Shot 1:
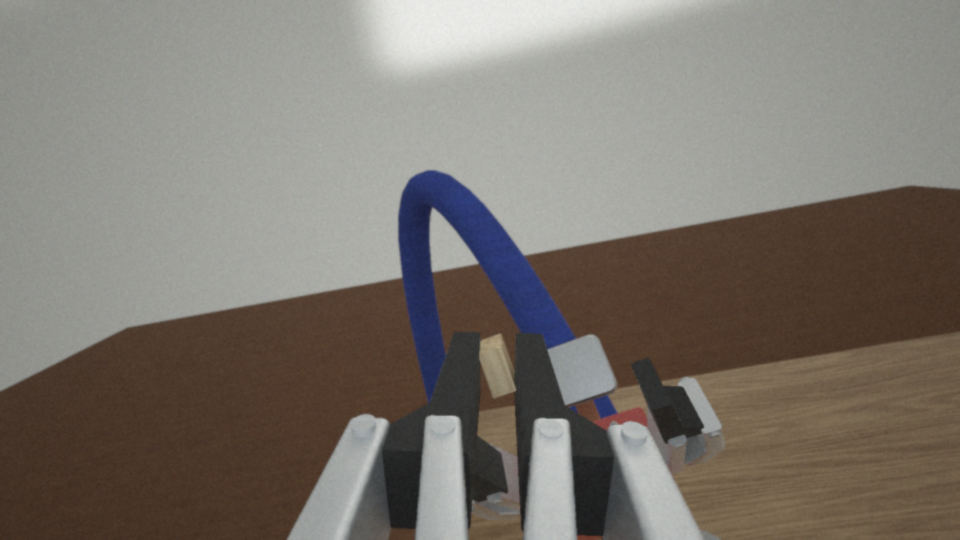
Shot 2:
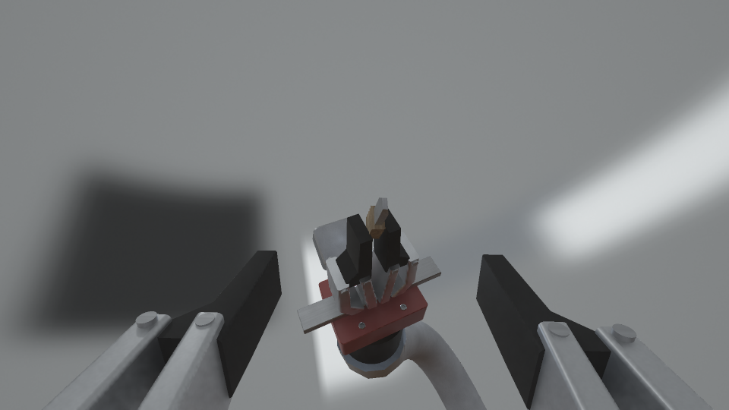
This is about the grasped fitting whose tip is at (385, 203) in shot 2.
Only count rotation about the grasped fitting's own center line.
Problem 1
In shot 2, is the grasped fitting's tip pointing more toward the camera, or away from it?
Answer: Toward

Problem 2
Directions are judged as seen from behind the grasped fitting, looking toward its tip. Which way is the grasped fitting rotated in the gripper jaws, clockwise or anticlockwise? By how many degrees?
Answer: Anticlockwise, 20°

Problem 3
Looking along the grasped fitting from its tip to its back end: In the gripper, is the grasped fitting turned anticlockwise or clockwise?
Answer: Clockwise
